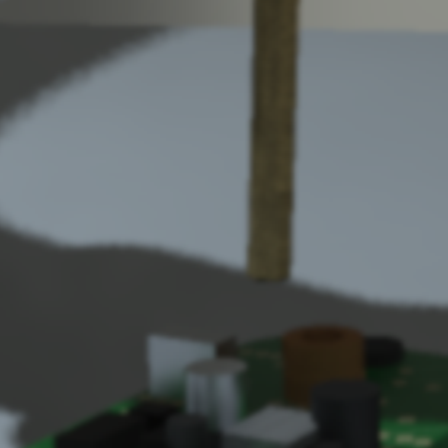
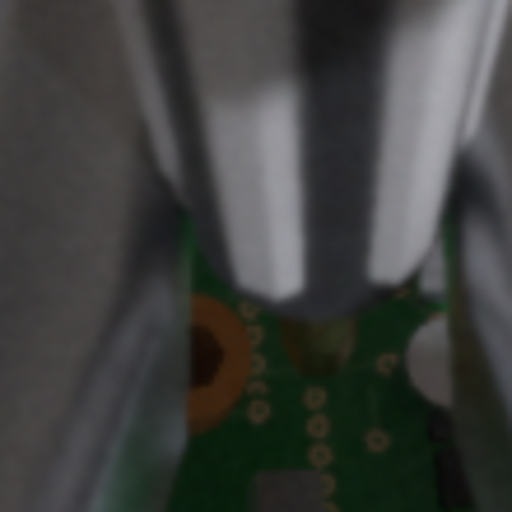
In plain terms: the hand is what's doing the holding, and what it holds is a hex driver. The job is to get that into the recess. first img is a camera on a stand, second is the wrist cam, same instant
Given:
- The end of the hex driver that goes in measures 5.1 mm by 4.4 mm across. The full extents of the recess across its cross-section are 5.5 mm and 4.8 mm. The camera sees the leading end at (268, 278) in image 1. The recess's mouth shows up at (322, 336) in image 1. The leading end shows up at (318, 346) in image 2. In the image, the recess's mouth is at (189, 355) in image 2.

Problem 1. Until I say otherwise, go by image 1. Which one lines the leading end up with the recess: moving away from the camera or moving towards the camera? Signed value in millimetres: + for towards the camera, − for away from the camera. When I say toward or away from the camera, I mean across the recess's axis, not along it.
-6

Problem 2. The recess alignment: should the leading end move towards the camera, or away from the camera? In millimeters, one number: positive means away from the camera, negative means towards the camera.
6

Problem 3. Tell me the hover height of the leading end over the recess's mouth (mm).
9 mm

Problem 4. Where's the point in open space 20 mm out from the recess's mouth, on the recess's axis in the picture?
(318, 165)

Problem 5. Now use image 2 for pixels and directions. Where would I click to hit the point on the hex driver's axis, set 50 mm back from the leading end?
(316, 132)

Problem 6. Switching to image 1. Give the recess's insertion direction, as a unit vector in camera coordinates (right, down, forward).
[0.02, 0.95, 0.31]

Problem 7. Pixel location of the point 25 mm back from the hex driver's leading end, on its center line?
(275, 51)

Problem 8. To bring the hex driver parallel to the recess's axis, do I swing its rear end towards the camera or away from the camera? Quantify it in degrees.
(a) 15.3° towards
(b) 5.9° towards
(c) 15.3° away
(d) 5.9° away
b

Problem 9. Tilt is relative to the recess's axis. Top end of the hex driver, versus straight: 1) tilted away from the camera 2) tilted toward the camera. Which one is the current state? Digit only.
1

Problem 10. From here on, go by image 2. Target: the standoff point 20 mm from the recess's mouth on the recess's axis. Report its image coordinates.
(205, 293)

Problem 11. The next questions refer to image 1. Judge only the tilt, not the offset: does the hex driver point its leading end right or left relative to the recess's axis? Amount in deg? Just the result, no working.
Left, 3.4°

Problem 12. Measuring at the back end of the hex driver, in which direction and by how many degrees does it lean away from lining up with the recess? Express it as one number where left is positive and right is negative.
-3.4°

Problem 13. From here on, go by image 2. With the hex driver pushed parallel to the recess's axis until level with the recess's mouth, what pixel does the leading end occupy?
(305, 370)

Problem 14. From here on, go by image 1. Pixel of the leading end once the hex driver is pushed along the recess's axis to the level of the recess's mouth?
(271, 353)

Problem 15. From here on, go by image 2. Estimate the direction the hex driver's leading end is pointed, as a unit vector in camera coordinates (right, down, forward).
[0.02, 0.32, 0.95]
